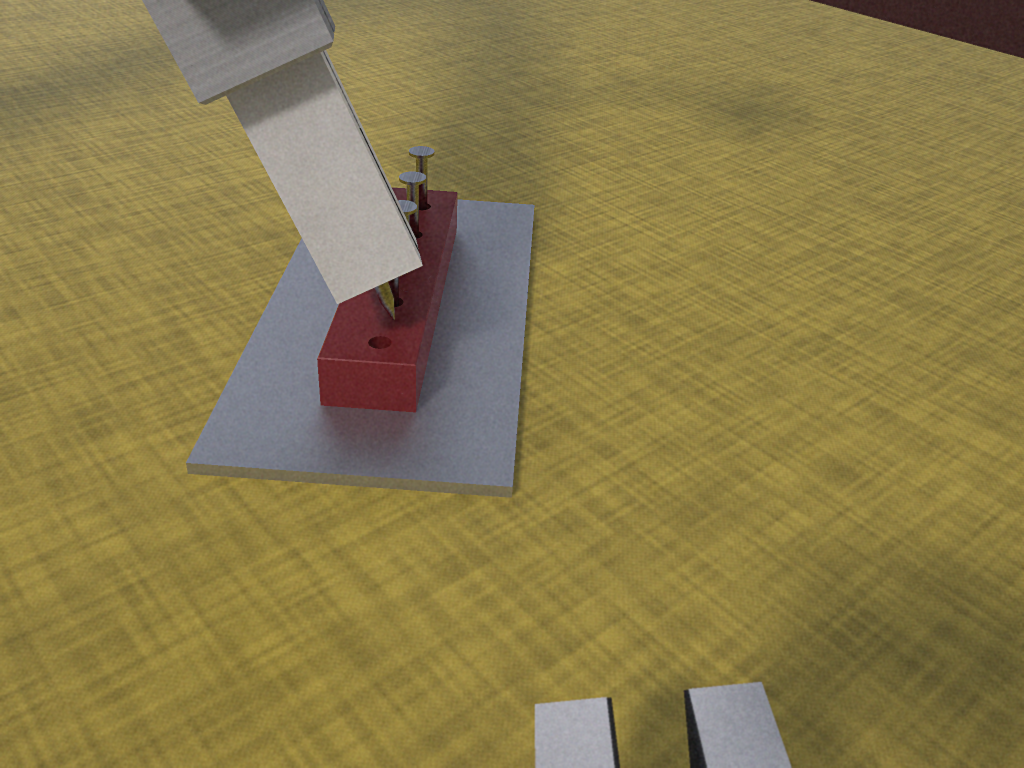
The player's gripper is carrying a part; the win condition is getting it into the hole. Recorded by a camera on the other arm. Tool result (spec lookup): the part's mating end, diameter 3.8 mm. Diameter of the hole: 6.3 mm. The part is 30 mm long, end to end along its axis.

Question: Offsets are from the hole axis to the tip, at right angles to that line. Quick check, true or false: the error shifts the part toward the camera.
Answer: False
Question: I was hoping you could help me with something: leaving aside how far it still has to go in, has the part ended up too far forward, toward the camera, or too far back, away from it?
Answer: back
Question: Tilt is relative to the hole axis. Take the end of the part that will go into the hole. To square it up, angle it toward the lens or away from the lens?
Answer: Away from the lens
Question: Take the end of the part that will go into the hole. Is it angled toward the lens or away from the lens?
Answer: Toward the lens
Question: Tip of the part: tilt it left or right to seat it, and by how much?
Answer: Left by 18°
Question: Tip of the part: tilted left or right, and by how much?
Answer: Right by 18°
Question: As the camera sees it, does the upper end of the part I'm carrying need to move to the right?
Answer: Yes
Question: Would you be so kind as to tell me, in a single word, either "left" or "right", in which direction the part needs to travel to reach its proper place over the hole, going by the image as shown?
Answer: left
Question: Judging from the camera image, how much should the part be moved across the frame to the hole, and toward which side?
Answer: 3.8 mm toward the left
